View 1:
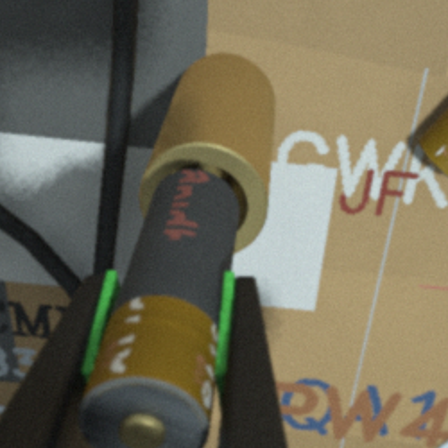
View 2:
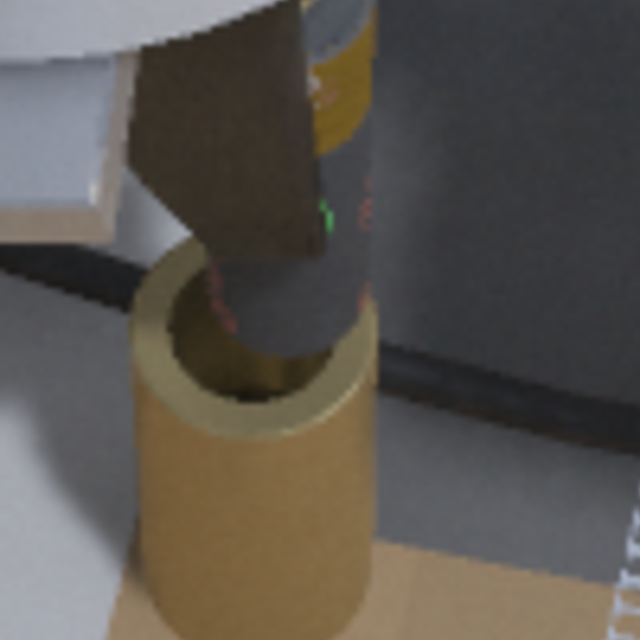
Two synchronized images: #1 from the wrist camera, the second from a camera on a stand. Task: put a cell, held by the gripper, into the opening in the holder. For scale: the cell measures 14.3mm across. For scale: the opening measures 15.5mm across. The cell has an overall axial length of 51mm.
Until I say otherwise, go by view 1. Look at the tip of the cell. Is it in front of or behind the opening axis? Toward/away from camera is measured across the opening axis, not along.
in front

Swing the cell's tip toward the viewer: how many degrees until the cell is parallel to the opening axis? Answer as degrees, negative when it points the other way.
0

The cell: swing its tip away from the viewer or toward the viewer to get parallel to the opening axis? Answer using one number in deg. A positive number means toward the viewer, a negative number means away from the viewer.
0

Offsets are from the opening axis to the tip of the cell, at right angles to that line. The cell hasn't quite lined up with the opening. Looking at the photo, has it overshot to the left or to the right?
It has overshot to the left.

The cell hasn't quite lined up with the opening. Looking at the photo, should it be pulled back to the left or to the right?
It should be pulled back to the right.

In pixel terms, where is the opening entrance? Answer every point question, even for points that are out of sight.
[203, 205]

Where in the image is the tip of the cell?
[195, 208]

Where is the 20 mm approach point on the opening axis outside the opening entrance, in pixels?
[189, 267]

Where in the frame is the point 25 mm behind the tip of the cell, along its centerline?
[174, 296]

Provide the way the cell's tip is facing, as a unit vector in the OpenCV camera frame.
[0.01, -0.62, 0.78]

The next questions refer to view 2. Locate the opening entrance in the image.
[252, 327]

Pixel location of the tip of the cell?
[288, 288]

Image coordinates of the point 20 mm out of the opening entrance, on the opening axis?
[250, 217]

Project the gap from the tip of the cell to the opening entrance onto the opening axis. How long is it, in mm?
7.3 mm

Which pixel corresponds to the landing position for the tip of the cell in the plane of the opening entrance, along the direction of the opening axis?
[289, 327]

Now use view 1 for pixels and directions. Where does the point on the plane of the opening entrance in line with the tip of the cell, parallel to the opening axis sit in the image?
[200, 188]

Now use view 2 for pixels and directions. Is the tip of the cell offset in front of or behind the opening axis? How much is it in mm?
0.1 mm in front
